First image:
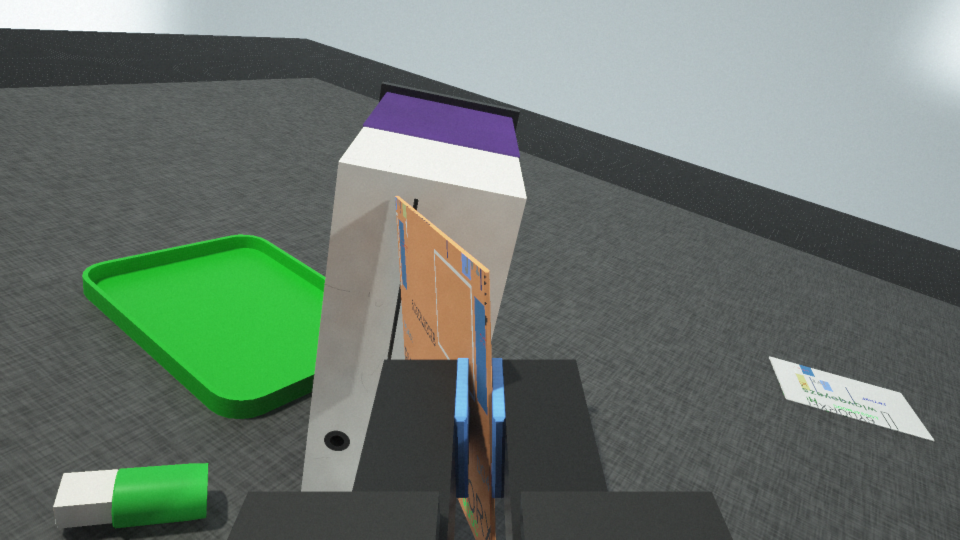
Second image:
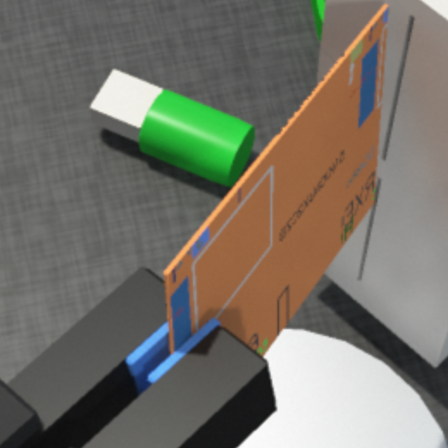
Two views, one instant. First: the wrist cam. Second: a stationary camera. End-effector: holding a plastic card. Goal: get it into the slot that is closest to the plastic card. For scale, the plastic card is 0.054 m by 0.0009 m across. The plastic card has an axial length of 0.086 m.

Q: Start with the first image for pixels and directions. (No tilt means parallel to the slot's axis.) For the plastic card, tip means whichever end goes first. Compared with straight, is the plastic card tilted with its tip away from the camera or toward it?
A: It's tilted with its tip away from the camera.
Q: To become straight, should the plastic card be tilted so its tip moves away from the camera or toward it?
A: It should be tilted so its tip moves toward the camera.
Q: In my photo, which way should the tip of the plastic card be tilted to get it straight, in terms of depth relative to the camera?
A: Toward the camera
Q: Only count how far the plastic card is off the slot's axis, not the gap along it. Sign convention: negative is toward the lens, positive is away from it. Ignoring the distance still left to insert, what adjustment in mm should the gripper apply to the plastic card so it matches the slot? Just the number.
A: 1.6
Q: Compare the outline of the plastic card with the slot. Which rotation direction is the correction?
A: Clockwise
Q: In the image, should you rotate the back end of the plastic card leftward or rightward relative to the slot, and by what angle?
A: Leftward, 13°
